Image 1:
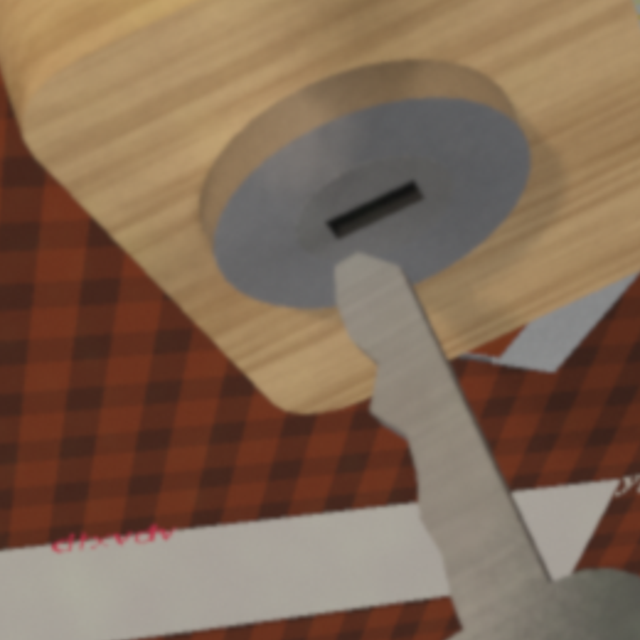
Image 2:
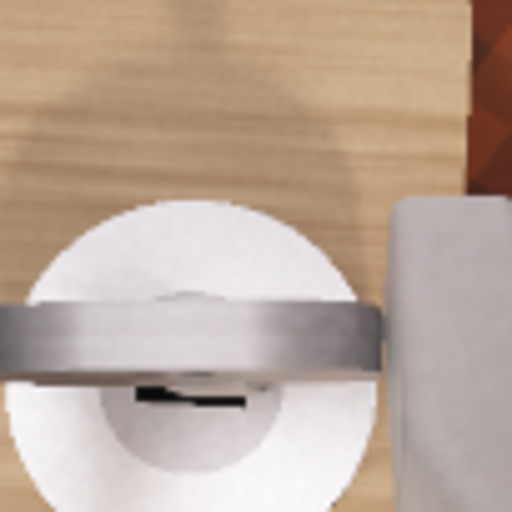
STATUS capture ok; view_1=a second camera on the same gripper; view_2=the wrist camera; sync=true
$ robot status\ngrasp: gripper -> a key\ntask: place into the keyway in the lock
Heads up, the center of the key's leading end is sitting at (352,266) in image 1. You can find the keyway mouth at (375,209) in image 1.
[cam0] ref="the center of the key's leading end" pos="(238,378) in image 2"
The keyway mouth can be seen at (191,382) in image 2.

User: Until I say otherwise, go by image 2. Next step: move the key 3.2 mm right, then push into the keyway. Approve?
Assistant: Not yet. That move goes the wrong way. Tilt the key's rear end 3° right and 5° up in the image, pivoting on its tip. Turn it 3° clockwise, as seen from its rear end. Shift the key 3.2 mm left. Then guide it straight in.
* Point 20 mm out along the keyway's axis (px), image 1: (464,429)
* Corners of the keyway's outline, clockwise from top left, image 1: (324,221), (413,179), (425,198), (337,240)
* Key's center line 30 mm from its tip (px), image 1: (500,589)
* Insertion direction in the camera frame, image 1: [-0.36, -0.87, 0.34]
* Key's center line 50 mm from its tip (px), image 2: (171,337)
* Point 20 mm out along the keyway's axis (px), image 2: (183,342)
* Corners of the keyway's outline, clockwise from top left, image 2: (138,357), (247,363), (244,408), (135,402)
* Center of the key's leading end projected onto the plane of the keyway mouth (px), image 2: (238,385)
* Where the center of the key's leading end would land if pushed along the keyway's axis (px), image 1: (337,227)
